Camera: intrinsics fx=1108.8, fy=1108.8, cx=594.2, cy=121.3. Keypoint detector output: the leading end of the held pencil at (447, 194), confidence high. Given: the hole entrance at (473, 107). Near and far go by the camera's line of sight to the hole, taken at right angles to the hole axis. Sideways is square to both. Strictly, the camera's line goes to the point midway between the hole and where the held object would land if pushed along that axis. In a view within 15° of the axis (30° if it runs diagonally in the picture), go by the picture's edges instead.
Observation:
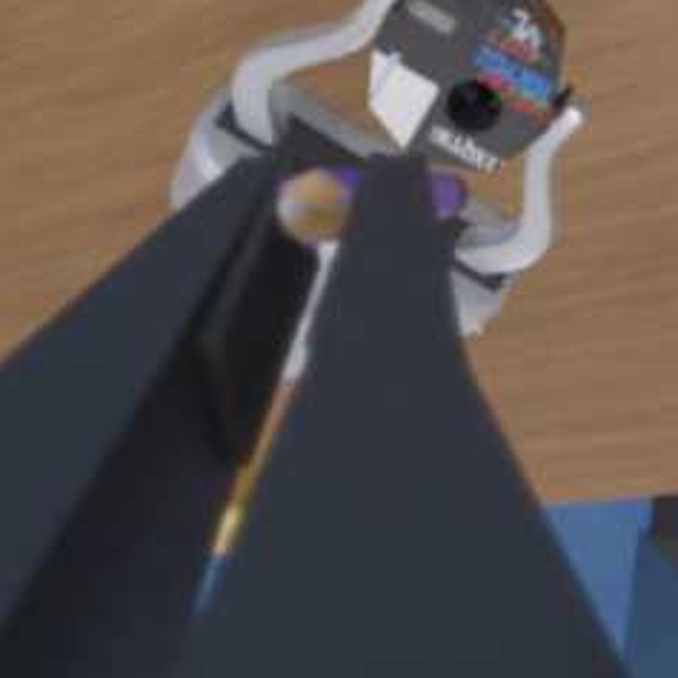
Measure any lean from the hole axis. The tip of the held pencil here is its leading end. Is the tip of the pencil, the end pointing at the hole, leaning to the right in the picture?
Yes

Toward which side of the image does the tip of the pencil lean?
Right

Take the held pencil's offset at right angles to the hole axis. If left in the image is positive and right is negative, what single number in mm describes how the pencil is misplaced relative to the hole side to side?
-2.6 mm

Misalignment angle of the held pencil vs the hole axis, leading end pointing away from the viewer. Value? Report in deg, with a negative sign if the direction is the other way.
17
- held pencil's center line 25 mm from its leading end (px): (423, 197)
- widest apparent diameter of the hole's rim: 56 px
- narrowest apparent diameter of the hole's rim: 53 px
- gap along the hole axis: 54.8 mm
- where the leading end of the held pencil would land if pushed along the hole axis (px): (483, 113)
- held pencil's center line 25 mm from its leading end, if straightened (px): (424, 247)
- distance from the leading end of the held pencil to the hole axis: 2.7 mm
